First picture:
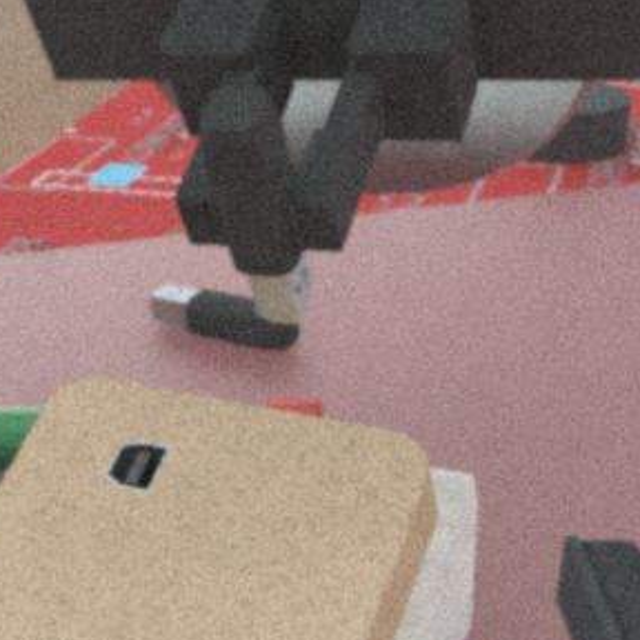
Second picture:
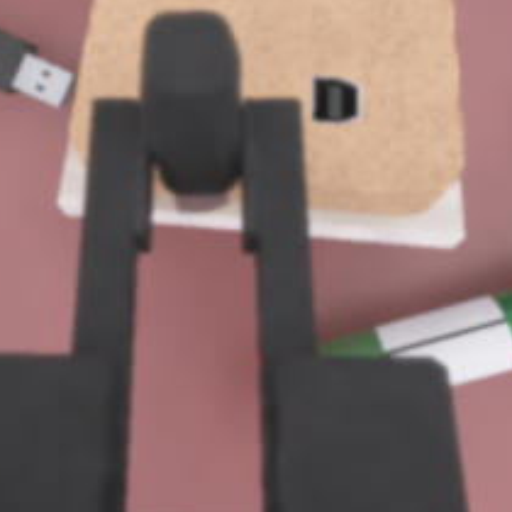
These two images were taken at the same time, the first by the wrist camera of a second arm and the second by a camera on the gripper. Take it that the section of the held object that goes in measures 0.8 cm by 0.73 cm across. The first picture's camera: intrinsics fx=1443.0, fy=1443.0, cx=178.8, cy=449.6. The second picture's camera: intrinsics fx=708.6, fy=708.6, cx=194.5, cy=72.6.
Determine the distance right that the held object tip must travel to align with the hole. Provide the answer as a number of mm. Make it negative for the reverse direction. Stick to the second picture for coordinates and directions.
18.2

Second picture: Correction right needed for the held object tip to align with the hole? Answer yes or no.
yes

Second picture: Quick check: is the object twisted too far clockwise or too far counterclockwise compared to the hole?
counterclockwise

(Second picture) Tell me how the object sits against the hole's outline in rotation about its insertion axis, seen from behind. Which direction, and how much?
Counterclockwise, 5 degrees

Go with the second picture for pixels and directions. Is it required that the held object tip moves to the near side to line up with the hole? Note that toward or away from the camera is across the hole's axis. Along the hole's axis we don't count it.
no

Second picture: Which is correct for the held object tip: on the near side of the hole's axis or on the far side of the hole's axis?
near side
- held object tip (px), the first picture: [285, 304]
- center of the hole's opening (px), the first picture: [136, 464]
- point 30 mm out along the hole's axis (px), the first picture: [82, 346]
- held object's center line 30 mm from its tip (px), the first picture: [247, 162]
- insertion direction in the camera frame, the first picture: [0.24, 0.59, 0.77]
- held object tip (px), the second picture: [203, 186]
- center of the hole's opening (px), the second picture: [335, 100]
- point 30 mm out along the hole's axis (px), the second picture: [365, 10]
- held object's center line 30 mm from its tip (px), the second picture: [192, 96]
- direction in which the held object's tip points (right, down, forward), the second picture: [0.05, 0.46, 0.89]
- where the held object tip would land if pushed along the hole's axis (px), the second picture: [205, 219]
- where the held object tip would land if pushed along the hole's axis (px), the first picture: [305, 375]
